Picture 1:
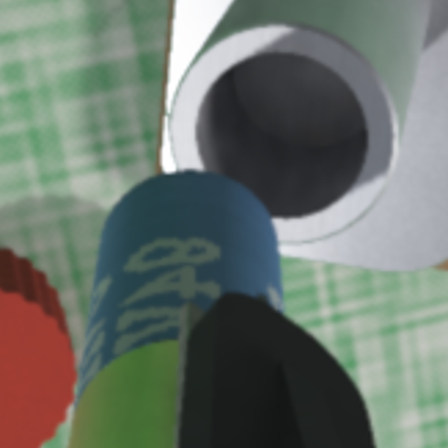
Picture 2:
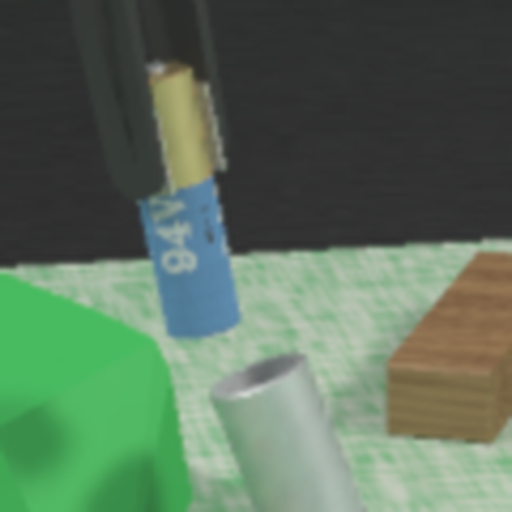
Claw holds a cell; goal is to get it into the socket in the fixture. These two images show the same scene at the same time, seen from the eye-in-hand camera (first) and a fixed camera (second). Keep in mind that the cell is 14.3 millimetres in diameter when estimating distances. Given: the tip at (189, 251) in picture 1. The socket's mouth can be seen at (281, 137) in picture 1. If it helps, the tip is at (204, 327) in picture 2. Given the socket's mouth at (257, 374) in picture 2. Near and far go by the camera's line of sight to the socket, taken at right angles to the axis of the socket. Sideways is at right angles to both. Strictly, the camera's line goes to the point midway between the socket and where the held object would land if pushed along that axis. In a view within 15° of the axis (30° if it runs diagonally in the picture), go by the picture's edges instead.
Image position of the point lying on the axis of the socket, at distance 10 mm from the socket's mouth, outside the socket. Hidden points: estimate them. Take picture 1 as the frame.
(263, 176)
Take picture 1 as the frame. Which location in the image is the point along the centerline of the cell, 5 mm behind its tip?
(188, 278)
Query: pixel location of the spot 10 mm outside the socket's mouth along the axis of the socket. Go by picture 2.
(238, 327)
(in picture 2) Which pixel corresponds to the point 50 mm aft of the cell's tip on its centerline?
(152, 72)
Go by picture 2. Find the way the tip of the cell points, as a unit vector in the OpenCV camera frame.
[0.17, 0.94, 0.28]
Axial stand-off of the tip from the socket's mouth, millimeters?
13.6 mm
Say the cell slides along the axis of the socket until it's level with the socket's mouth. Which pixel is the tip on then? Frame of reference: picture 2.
(230, 392)
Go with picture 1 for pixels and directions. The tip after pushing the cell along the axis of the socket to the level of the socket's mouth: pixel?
(218, 193)
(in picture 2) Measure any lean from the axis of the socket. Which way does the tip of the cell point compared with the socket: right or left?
Left
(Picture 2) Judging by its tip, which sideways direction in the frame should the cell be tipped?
Right
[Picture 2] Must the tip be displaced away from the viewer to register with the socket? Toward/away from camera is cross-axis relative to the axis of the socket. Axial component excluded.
Yes
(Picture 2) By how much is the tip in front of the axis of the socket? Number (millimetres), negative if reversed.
4.8
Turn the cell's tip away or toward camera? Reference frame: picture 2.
toward
